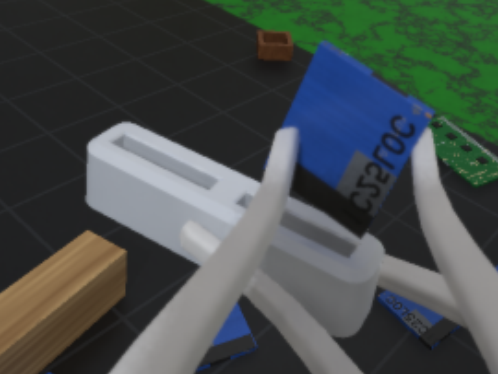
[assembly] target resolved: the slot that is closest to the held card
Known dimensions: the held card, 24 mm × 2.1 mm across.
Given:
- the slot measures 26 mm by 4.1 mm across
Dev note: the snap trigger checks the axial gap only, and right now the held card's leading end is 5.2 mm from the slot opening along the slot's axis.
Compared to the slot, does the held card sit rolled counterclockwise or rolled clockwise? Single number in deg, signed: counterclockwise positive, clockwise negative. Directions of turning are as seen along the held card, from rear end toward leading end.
-1
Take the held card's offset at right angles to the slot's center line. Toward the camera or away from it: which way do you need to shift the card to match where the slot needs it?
Toward
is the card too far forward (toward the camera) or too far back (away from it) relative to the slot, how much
too far back, 0.9 mm
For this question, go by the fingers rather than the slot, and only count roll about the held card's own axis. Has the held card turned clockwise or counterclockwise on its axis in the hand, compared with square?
Clockwise
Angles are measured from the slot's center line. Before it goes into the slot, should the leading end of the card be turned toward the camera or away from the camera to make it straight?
toward
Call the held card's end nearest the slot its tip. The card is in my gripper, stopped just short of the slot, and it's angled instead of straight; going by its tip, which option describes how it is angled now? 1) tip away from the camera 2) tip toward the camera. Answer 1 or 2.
1
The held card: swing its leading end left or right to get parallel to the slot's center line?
Right
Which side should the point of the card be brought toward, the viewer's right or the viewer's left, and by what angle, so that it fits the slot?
The viewer's right, 12°
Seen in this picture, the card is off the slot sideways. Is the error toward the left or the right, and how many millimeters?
Toward the right, 2.6 mm
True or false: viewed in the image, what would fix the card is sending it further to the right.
False
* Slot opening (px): x=295, y=222
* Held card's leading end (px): x=313, y=201
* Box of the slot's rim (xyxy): [235, 191, 357, 256]
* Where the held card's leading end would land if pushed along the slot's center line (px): x=309, y=221
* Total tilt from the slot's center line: 13 deg
